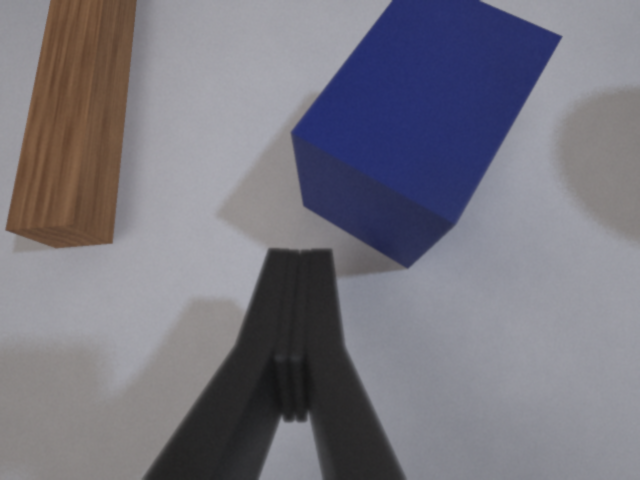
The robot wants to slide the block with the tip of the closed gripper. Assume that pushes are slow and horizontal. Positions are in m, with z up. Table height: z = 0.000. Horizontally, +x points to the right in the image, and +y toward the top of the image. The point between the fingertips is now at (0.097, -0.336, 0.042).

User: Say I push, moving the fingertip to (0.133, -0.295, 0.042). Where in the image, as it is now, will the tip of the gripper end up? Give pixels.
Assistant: (434, 137)

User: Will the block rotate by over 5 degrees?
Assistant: Yes.

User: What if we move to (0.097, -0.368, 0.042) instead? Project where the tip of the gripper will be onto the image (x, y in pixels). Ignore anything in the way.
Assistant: (299, 424)

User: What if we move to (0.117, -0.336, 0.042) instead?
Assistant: (383, 283)

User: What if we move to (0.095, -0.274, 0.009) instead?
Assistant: (306, 140)

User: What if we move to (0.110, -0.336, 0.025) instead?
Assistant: (351, 293)

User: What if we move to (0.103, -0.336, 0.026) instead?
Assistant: (326, 292)

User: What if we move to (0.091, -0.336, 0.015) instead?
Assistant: (290, 297)

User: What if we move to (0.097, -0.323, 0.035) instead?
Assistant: (304, 239)
